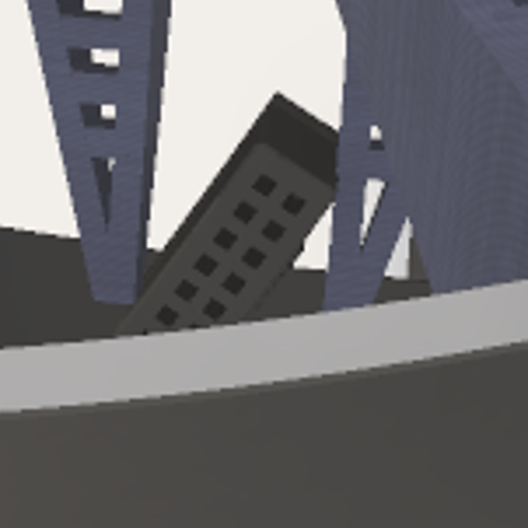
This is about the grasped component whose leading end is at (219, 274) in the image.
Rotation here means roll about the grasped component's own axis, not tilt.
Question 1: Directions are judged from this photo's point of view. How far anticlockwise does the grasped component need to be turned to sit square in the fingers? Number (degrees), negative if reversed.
30.2
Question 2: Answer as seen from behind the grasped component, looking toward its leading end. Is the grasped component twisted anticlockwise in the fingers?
yes
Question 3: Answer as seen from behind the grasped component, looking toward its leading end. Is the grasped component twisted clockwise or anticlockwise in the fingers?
anticlockwise
